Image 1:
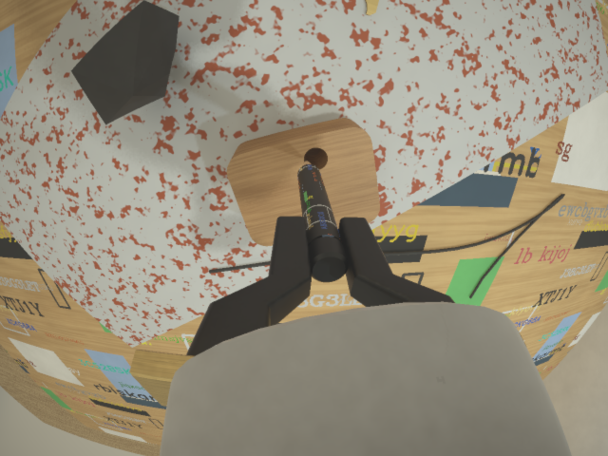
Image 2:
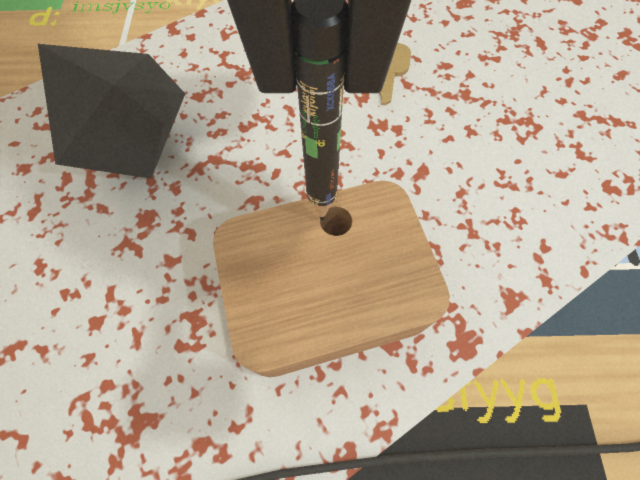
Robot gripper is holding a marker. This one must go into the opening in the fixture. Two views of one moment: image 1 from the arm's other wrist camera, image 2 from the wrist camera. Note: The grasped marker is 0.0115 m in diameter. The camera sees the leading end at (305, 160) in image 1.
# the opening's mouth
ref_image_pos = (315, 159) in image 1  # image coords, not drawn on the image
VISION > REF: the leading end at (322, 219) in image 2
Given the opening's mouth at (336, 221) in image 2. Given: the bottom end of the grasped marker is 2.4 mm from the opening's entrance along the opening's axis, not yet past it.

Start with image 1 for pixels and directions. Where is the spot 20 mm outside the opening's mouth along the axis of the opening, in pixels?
(319, 171)
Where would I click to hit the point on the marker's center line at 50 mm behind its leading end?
(314, 199)
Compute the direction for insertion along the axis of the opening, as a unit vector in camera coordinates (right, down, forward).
[-0.06, -0.53, 0.85]
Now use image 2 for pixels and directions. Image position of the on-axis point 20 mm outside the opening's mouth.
(337, 198)
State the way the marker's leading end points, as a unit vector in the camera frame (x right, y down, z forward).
[0.01, 0.39, 0.92]
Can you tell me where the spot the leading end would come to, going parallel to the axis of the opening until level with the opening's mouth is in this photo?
(322, 221)
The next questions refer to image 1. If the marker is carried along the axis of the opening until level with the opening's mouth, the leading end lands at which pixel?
(305, 159)
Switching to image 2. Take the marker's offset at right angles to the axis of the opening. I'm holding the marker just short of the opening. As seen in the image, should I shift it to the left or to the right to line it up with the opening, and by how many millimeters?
To the right, 6 mm
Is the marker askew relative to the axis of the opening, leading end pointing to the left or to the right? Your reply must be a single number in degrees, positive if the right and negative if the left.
0
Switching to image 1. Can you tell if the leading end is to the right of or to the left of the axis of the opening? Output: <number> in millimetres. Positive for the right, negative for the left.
-6
